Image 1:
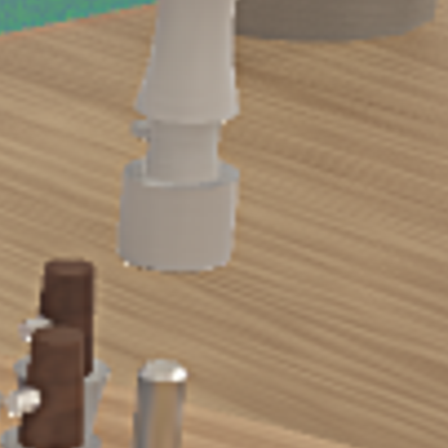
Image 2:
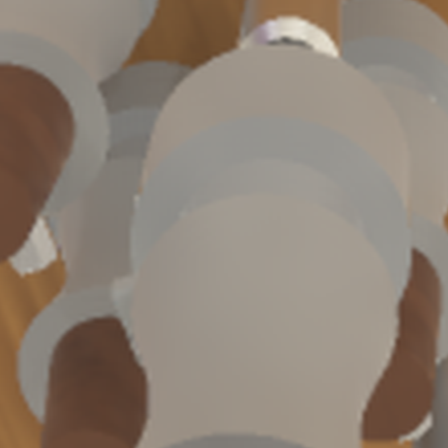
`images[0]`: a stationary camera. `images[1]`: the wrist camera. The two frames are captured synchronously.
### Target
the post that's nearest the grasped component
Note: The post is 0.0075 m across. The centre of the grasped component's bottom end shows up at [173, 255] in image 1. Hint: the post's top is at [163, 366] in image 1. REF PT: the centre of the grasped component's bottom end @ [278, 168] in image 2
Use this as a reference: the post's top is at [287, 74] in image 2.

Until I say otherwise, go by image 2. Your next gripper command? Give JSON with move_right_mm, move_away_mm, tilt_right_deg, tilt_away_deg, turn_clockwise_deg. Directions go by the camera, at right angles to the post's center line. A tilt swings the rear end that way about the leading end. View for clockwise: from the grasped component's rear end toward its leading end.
{"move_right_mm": 0.0, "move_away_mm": 0.0, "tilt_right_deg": 0, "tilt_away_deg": 0, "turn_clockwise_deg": 0}
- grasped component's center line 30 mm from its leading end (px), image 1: [191, 54]
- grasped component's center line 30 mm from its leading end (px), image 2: [258, 383]
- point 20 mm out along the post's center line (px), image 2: [277, 183]
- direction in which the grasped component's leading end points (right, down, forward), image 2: [0.01, -0.51, 0.86]
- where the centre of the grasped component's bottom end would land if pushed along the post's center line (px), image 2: [287, 74]
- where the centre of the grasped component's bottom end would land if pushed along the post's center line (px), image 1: [163, 366]
